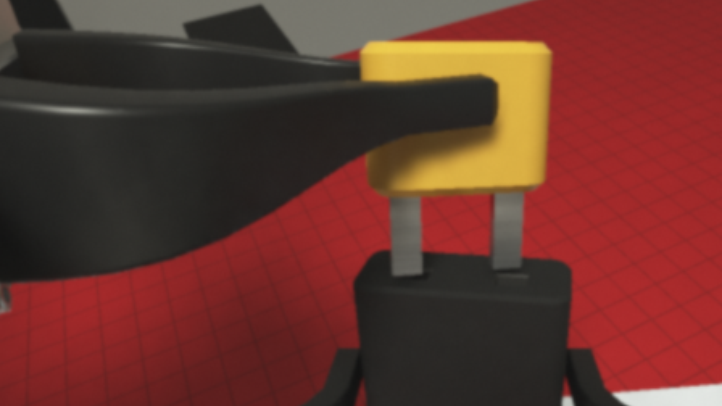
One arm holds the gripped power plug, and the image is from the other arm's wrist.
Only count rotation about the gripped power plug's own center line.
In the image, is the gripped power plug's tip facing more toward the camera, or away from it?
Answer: Away

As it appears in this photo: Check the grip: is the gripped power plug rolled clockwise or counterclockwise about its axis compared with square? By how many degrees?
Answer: 13.5 degrees clockwise

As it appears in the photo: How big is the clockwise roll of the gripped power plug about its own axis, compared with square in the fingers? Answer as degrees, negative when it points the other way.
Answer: 13.5

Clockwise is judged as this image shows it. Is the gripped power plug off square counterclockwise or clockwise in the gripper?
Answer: Clockwise
